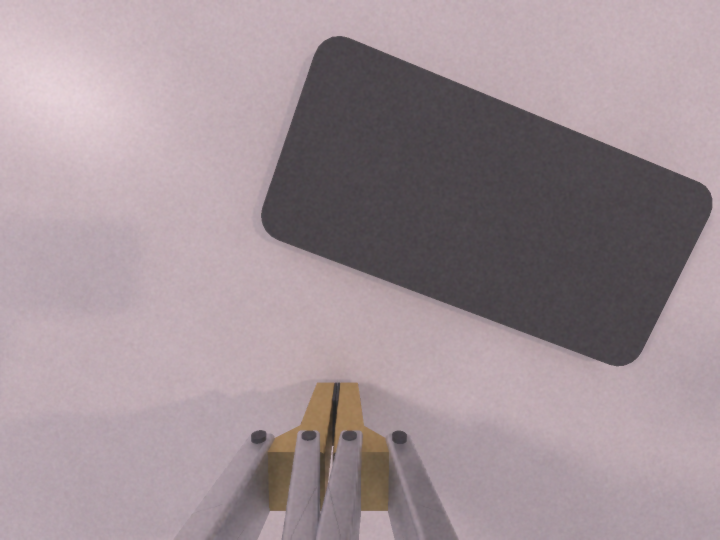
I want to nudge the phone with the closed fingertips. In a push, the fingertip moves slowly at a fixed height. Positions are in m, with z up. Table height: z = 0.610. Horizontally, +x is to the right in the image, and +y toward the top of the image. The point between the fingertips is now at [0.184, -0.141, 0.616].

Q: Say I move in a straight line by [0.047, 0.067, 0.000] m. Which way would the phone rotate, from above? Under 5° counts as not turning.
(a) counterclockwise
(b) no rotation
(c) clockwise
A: b

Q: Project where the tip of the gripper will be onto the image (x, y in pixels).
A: [453, 247]

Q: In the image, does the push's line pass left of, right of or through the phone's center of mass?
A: Through it

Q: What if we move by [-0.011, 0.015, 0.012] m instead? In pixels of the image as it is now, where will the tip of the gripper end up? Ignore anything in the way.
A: [305, 382]

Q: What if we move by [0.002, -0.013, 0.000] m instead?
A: [343, 430]

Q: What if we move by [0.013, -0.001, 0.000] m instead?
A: [367, 404]
